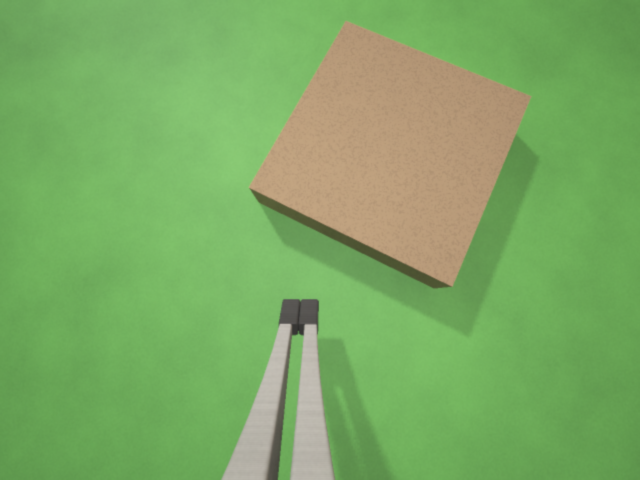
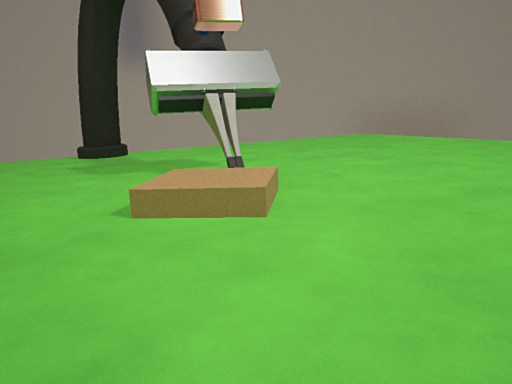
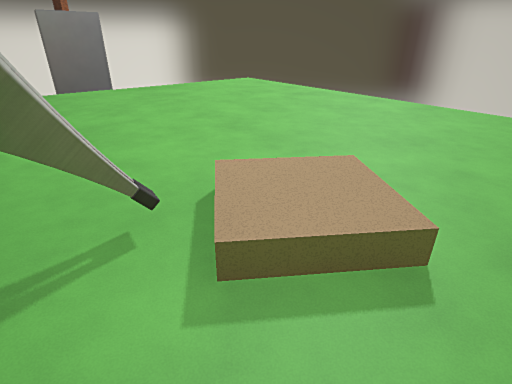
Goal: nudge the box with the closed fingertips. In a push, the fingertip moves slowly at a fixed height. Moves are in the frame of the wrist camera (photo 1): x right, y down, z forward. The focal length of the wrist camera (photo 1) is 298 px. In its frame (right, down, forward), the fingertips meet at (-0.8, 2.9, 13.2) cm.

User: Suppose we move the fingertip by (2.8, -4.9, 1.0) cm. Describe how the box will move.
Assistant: It slides along with almost no turn.
